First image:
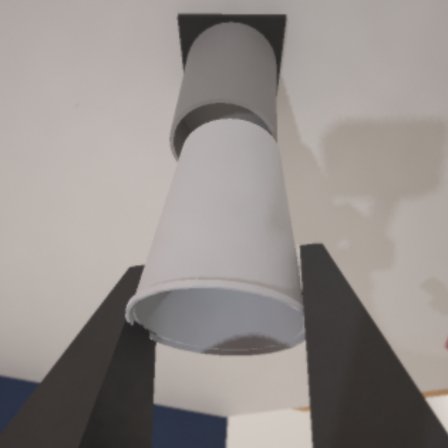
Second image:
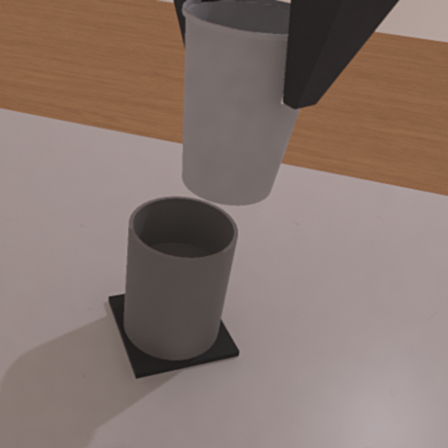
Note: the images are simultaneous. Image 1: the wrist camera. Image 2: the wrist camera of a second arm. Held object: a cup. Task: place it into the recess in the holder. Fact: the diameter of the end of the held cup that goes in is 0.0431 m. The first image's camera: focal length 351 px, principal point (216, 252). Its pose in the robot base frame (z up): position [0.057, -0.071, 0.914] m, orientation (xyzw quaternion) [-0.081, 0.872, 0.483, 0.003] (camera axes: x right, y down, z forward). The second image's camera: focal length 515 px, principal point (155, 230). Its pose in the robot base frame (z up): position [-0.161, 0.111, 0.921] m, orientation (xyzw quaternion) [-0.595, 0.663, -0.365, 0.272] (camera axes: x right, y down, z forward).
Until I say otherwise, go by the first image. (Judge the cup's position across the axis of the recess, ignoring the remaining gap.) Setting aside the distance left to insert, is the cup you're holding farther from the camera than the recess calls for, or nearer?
Nearer
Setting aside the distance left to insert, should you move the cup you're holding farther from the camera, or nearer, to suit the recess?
Farther
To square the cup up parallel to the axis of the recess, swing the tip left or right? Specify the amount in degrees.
0°
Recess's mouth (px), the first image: (222, 147)
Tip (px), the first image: (230, 161)
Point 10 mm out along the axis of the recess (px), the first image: (221, 160)
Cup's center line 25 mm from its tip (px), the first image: (227, 205)
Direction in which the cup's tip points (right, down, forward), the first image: [0.08, -0.84, 0.54]
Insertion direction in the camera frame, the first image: [0.08, -0.84, 0.53]
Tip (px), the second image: (226, 180)
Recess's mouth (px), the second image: (183, 225)
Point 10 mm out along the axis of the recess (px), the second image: (185, 209)
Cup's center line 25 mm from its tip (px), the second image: (235, 133)
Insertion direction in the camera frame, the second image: [-0.07, 0.81, 0.59]
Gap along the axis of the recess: 28.0 mm
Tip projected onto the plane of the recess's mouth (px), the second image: (218, 228)
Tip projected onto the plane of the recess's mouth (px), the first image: (234, 120)
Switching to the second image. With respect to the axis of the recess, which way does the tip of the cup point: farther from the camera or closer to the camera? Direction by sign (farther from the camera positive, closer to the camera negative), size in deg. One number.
0
